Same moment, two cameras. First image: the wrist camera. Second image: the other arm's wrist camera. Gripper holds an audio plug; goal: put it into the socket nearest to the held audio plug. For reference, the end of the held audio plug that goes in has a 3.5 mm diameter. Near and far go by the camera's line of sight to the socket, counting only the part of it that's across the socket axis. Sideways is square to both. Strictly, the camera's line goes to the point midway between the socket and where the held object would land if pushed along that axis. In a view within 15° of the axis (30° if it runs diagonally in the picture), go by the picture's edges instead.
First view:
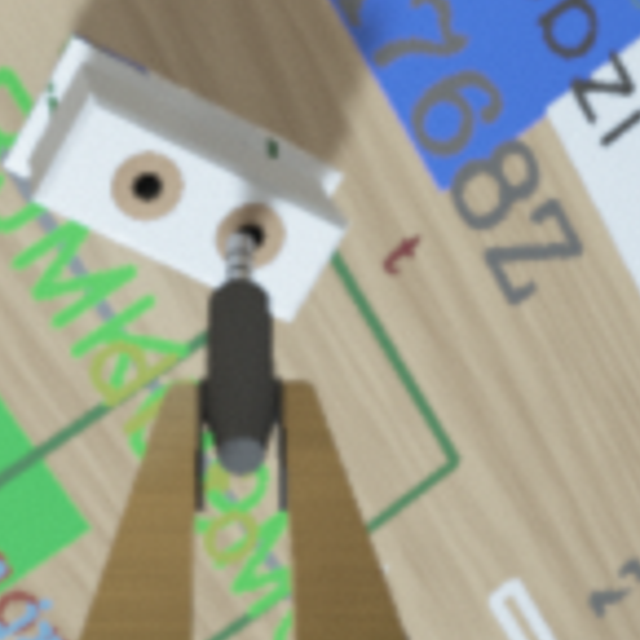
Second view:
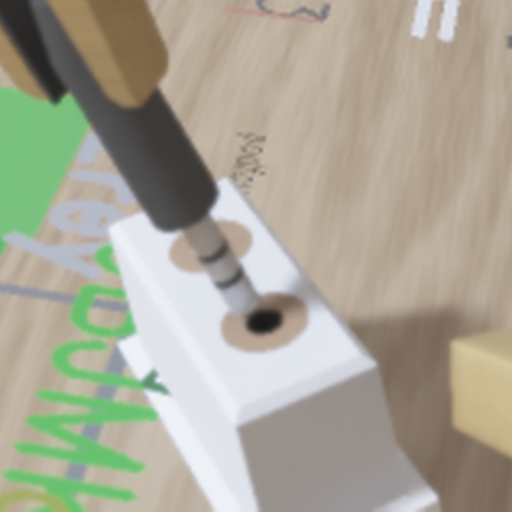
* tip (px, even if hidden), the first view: [238, 243]
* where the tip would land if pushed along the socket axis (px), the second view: [250, 318]
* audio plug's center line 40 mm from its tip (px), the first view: [241, 445]
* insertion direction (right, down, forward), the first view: [-0.16, -0.31, 0.94]
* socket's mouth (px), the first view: [250, 237]
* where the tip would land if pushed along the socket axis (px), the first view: [236, 239]
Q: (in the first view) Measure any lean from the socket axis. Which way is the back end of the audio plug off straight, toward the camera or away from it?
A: Away from the camera, by 5°.
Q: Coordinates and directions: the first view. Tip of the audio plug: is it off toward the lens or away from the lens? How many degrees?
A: Toward the lens, 5°
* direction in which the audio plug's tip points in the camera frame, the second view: [0.47, 0.81, 0.35]
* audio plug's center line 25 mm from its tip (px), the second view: [134, 122]
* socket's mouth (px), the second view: [264, 322]
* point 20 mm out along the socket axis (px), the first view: [283, 299]
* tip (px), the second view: [247, 306]
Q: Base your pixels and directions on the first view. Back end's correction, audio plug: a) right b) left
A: a
